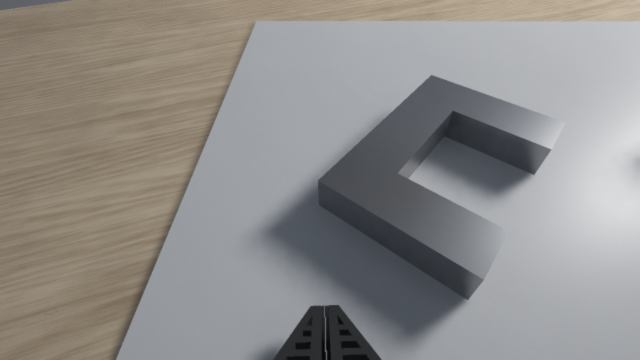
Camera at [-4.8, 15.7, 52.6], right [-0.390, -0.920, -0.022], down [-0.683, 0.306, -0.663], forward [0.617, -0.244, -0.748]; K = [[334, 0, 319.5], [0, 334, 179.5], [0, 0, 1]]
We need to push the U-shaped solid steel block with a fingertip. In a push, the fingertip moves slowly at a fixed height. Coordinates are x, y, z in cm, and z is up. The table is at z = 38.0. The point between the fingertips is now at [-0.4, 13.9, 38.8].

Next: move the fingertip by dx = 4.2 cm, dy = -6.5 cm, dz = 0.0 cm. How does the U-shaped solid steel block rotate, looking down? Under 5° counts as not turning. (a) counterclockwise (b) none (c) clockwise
b

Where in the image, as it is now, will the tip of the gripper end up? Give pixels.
[405, 194]
